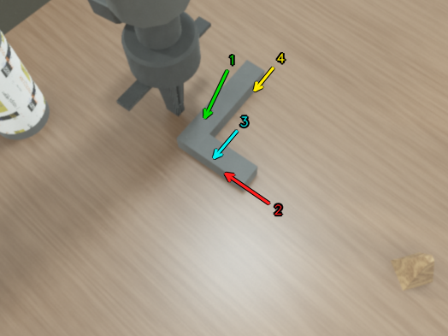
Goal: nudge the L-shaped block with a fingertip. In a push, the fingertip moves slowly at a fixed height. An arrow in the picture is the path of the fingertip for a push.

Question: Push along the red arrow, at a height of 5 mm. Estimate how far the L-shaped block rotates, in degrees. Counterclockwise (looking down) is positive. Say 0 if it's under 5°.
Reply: -13

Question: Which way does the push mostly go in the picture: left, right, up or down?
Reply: left

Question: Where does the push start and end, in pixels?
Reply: From (268, 203) to (225, 173)
